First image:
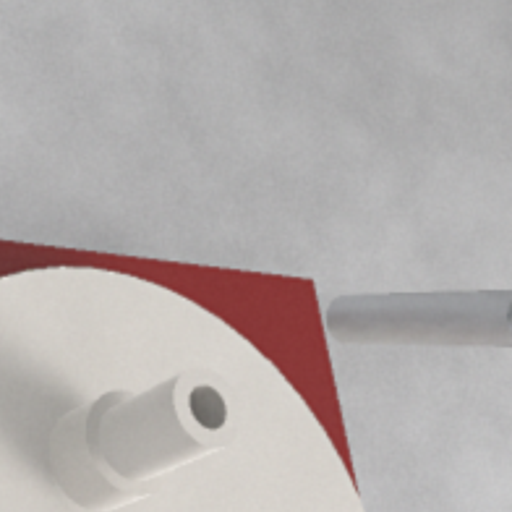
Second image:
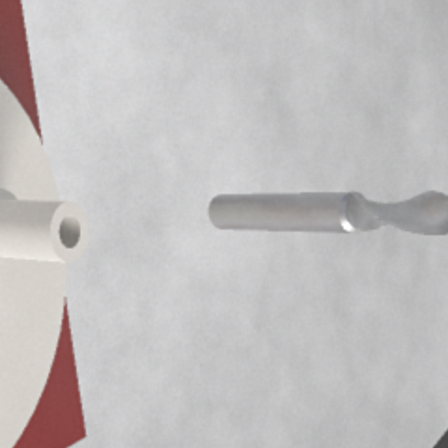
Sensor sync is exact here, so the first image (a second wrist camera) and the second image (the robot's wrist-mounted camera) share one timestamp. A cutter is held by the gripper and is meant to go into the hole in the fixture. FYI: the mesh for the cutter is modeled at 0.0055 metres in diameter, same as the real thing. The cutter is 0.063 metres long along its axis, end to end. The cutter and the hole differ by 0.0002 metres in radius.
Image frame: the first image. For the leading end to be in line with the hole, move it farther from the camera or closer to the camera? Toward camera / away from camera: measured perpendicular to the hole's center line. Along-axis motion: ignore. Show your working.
The first image: leading end at (343, 319), hole at (208, 407)
The second image: leading end at (220, 211), hole at (69, 231)
Let g be the gap along the axis, d the offset away from the first image's camera, and s the offset downward in the first image
s ≈ -2.6 mm
In the first image it looks 17.7 mm out along the axis: 0.68 g + 0.73 d + 0.01 s = 17.7
In the second image it looks -4.3 mm across the axis (down is positive): 0.78 d + 0.62 s = -4.3
Solving: g = 29.8 mm, d = -3.4 mm
So: Farther

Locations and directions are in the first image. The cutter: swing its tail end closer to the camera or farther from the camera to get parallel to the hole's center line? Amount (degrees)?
13° farther

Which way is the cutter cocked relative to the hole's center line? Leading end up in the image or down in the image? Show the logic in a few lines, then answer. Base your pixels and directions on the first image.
Leading end at (343, 319)
20 mm back along its center line: (472, 318)
If it were straight, that would be at (480, 254)
The difference has a component of 54.7 px down in the image
At about 10.27 px/mm, that's 54.7 / 10.27 = 5.3 mm
Its tail end leans asin(5.3 / 20) = 15° that way, so its leading end points up in the image
So: Up
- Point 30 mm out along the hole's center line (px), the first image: (375, 330)
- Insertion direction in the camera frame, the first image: [-0.45, 0.41, 0.79]
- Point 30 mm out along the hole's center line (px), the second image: (222, 239)
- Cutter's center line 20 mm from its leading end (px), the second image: (313, 212)
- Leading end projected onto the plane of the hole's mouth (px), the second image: (70, 207)
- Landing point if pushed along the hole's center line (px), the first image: (180, 396)
